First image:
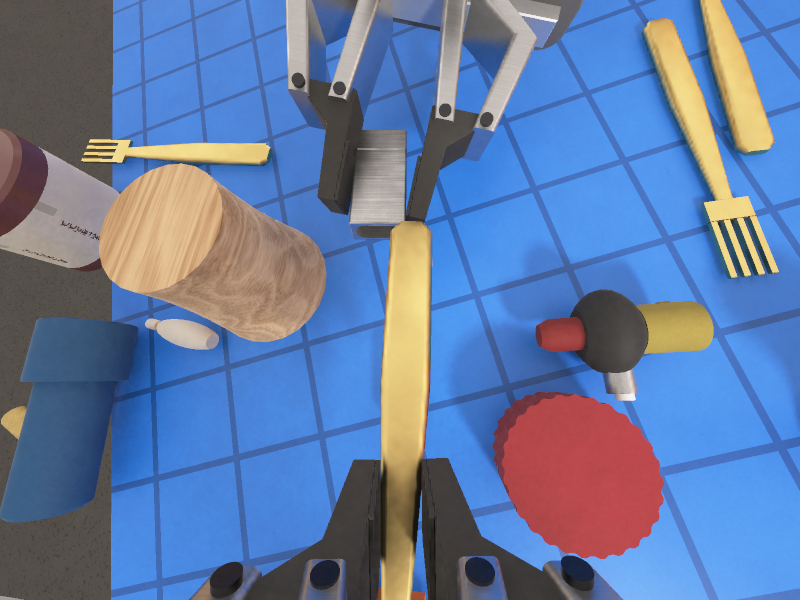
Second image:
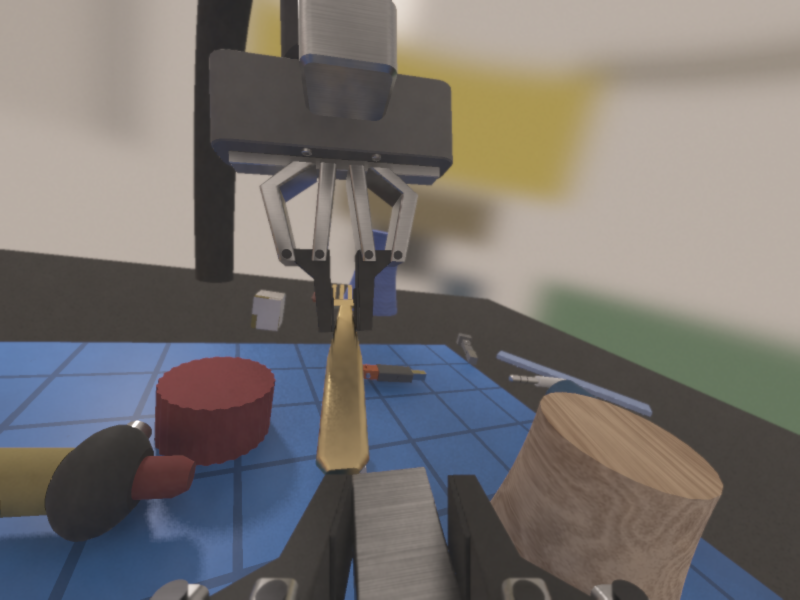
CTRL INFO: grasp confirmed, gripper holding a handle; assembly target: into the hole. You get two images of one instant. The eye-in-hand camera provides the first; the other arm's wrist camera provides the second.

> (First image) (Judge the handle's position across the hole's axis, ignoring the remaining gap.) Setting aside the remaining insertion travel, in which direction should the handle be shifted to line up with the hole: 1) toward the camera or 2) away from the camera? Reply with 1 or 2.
2

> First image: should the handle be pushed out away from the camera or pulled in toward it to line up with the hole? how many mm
pushed out away from the camera, 7 mm

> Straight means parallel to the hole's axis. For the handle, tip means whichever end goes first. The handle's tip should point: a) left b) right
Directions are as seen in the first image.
a

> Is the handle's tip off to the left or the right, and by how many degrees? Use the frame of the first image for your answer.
The right, 2°

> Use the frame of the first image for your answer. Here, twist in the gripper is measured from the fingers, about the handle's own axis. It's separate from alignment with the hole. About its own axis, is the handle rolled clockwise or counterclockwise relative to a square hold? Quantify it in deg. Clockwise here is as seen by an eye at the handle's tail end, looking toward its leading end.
0 deg

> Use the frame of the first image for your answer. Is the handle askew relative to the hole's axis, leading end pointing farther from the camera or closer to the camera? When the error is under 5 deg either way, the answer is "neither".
neither

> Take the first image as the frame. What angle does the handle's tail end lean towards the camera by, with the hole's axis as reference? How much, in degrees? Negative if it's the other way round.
-1

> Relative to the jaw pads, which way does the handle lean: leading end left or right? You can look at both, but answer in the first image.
Right
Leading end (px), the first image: (411, 223)
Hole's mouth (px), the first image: (378, 232)
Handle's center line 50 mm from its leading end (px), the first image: (406, 359)
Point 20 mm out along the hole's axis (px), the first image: (376, 278)
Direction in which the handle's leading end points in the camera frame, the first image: [0.05, -0.93, 0.35]
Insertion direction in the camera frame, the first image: [0.02, -0.93, 0.37]
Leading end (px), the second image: (342, 473)
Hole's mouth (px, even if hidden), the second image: (387, 483)
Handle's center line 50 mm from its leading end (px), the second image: (344, 368)
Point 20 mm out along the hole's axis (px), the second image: (379, 430)
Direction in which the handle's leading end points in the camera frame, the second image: [0.15, 0.38, -0.91]
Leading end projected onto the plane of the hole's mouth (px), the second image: (342, 474)
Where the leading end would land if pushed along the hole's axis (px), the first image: (411, 223)

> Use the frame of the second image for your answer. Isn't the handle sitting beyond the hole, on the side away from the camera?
No

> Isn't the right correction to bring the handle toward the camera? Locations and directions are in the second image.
No
